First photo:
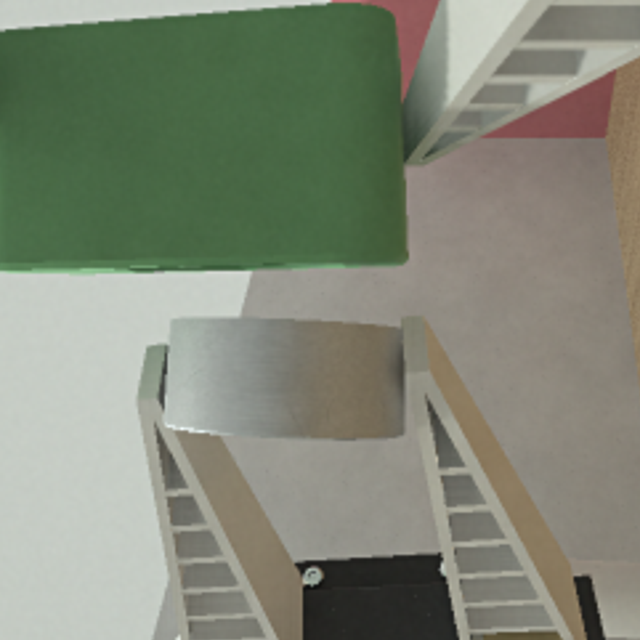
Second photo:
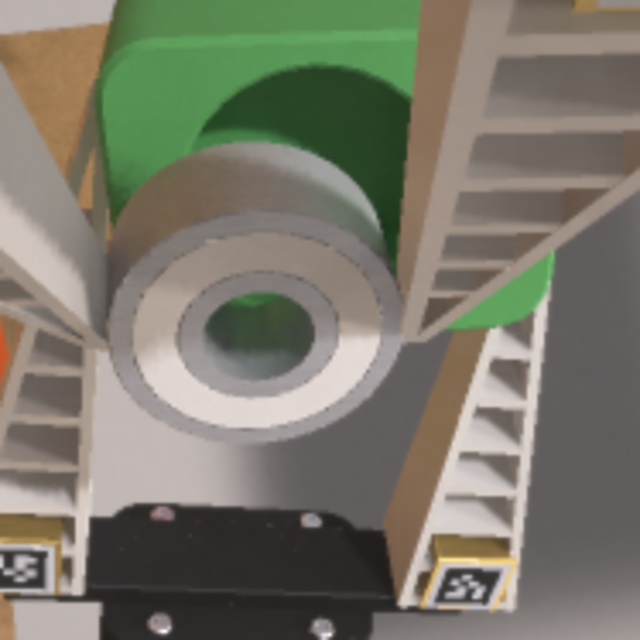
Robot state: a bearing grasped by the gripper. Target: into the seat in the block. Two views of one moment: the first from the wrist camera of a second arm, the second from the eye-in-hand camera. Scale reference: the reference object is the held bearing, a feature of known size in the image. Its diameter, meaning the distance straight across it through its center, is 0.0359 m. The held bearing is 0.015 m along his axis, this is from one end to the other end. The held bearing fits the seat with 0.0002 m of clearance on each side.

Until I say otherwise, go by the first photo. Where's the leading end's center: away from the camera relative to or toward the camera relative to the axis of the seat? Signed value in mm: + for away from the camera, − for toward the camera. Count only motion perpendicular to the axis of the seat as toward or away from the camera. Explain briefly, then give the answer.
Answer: The first photo: leading end at [287, 325], seat at [231, 268]
The second photo: leading end at [248, 265], seat at [315, 200]
Let g be the gap along the axis, d the offset away from the first photo's camera, and s the offset to the right in the first photo
s ≈ 8.7 mm
In the first photo it looks 8.9 mm out along the axis: 1.0 g + 0.02 d = 8.9
In the second photo it looks 6.5 mm out along the axis: 0.44 g - 0.84 d - 0.32 s = 6.5
Solving: g = 9.0 mm, d = -6.3 mm
Final answer: -6.3

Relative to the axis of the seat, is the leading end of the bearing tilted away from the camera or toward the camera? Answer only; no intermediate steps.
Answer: Away

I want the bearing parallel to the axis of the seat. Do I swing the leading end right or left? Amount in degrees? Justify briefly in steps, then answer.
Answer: Leading end at [287, 325]
10 mm back along its center line: [285, 392]
If it were straight, that would be at [289, 391]
The difference has a component of 4.4 px left
At about 6.59 px/mm, that's 4.4 / 6.59 = 0.7 mm
Its back end leans asin(0.7 / 10) = 4° that way, so its leading end points right
Final answer: 4° left
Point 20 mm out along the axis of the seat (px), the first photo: [233, 394]
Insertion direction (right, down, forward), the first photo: [-0.02, -1.00, 0.09]
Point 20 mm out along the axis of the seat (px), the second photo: [329, 272]
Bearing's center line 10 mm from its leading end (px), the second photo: [254, 311]
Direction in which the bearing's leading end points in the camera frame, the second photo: [-0.14, -0.66, 0.74]
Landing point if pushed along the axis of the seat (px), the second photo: [245, 232]
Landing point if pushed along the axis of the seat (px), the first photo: [286, 266]

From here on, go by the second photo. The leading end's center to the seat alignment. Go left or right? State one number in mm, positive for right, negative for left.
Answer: 10.1

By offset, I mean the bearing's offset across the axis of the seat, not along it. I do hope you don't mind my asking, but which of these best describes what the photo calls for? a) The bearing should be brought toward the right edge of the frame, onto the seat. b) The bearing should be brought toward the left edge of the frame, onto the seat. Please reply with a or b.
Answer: a
